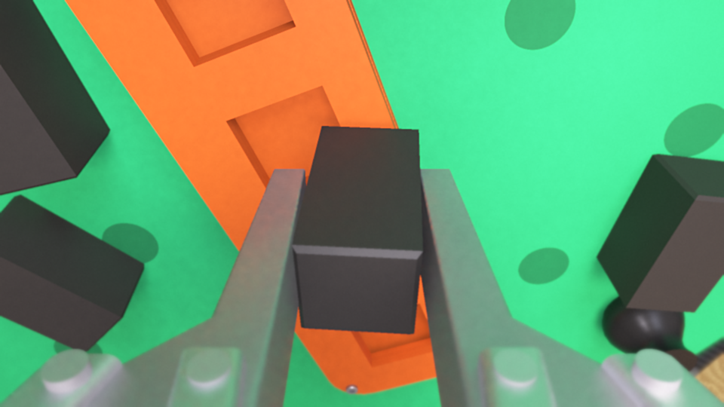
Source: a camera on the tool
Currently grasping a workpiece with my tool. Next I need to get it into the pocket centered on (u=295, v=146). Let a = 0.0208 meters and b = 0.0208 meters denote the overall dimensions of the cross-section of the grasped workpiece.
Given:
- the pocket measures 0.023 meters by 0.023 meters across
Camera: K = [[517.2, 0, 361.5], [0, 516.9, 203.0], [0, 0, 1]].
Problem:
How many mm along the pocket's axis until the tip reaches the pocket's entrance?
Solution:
4 mm

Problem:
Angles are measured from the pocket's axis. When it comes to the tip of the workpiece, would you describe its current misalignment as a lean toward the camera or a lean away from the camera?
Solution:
Toward

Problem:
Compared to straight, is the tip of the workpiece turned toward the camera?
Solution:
Yes

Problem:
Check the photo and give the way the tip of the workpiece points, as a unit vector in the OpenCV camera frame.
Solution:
[0.07, -0.62, 0.78]

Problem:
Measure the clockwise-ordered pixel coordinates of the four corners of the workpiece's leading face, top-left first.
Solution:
x=326, y=127, x=414, y=130, x=409, y=199, x=329, y=196

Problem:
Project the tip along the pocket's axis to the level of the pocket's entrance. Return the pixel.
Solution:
x=369, y=157

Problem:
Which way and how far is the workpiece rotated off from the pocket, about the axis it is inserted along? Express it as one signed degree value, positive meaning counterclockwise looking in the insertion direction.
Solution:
-20°

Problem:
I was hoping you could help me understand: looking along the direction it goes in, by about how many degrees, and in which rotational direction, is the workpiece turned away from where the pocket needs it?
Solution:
20° clockwise

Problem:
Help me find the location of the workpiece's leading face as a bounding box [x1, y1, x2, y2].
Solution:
[326, 127, 414, 199]

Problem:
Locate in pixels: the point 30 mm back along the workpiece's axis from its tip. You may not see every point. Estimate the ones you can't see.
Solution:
x=360, y=258

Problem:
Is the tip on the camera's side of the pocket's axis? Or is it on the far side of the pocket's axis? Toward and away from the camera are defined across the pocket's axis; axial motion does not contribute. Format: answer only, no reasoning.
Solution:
Far side

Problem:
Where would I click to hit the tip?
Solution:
x=369, y=165

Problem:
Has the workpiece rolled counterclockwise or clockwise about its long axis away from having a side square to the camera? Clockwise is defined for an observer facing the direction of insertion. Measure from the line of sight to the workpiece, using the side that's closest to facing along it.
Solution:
Counterclockwise

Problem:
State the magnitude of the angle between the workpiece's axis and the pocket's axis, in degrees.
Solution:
6°
